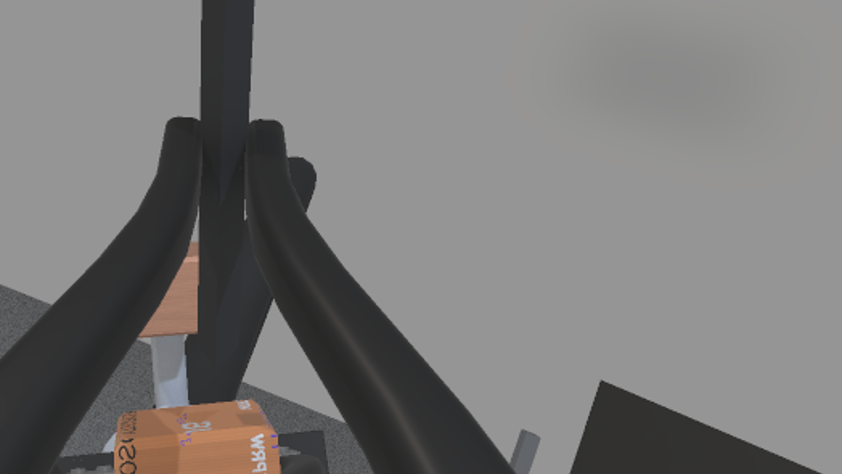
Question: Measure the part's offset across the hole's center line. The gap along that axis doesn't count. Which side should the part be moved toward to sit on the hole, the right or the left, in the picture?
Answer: left
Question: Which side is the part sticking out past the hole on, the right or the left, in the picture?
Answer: right
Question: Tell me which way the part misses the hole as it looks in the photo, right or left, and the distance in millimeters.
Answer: Right, 4.6 millimeters
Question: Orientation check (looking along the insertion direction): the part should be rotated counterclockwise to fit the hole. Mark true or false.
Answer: True
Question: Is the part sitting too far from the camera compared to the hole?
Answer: No
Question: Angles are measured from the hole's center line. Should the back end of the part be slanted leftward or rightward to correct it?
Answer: It should be slanted leftward.
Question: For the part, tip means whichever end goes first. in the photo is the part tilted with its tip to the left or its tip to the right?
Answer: left
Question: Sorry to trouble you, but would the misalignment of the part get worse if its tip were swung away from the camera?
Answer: Yes
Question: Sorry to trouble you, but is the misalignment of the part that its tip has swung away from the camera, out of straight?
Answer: Yes
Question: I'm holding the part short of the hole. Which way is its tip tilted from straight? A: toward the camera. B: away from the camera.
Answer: B
